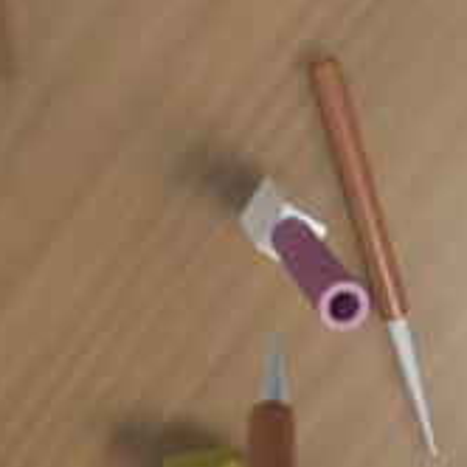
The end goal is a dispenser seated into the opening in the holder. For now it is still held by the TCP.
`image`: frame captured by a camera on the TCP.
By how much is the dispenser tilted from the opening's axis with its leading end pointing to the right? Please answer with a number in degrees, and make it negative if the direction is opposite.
13
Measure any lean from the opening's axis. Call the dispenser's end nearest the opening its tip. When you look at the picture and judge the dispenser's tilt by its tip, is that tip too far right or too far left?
The tip is too far right.
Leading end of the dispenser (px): (274, 334)
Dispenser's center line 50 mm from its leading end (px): (271, 430)
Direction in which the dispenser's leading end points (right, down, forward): [0.01, -0.47, 0.88]
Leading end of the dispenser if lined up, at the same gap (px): (357, 324)
